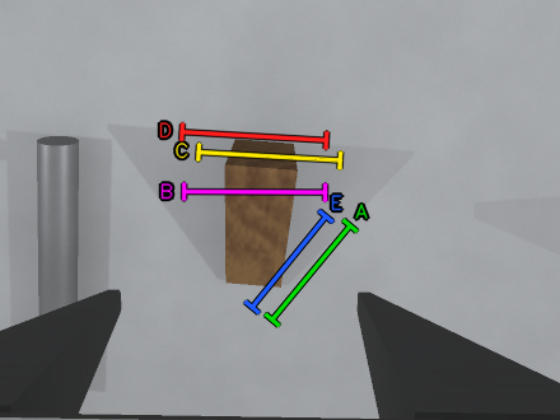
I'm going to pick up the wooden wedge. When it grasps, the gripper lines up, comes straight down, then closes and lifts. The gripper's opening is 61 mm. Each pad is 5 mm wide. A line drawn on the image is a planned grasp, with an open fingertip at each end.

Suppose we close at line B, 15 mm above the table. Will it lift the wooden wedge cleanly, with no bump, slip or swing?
Yes.
